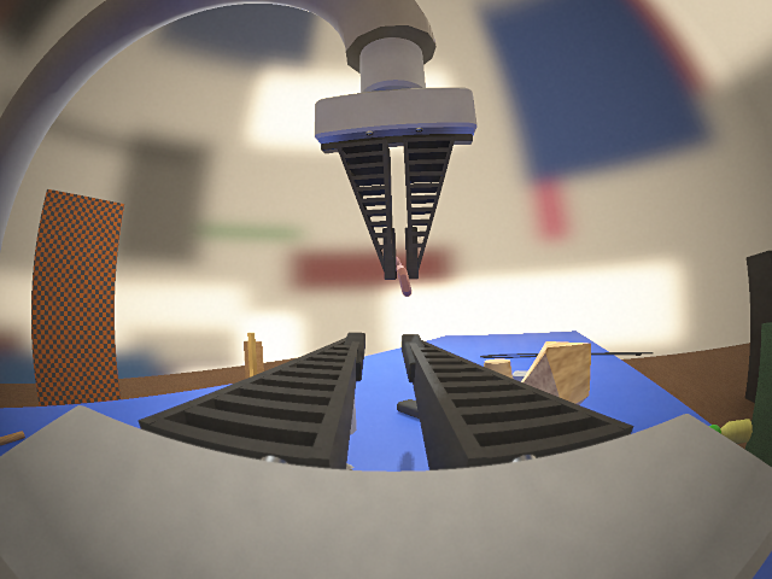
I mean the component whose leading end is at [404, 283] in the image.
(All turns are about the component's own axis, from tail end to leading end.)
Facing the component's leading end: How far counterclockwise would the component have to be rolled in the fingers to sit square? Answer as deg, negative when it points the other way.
-12
